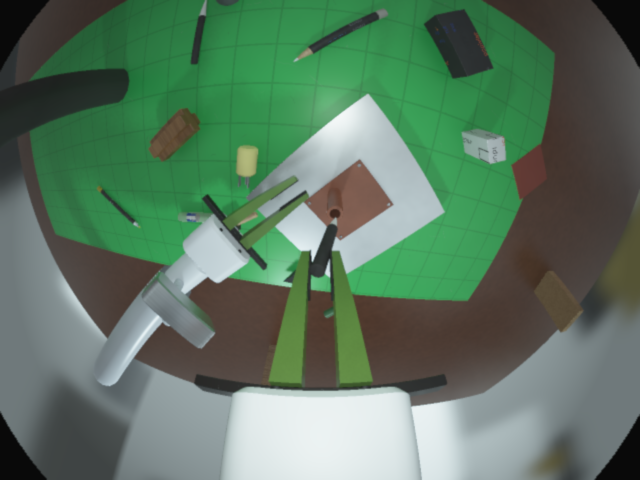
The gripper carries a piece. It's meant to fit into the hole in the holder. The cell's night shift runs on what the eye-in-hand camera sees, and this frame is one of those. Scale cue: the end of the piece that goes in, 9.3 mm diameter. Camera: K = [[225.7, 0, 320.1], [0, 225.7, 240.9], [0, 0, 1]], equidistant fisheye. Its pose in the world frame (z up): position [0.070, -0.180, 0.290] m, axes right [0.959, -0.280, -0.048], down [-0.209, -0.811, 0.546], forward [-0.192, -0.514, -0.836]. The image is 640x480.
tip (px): (335, 218)
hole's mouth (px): (334, 213)
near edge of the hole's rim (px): (334, 208)
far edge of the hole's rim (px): (335, 218)
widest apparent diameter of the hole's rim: 11 px
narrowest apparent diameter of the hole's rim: 10 px
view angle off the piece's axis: 21°
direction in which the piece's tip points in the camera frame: [0.18, -0.43, 0.89]
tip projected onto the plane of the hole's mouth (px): (335, 217)
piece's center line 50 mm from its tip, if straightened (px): (336, 245)
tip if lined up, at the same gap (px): (335, 214)

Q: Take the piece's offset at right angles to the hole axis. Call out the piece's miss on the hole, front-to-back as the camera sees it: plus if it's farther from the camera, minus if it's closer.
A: +4.2 mm

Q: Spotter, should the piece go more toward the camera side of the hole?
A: Yes

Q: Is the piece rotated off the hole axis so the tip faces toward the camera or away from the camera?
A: away

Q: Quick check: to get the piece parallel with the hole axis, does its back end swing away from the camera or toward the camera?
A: away

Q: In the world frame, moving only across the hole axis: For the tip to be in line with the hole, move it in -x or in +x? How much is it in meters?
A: +x, 0.0002 m

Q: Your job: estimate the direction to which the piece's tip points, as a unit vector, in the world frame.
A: [0.09, -0.16, -0.98]

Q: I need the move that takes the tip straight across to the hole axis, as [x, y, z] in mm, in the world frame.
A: [0.2, 4.2, 0.0]

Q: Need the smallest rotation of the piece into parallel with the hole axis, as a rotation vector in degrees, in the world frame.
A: [9, 5, 0]
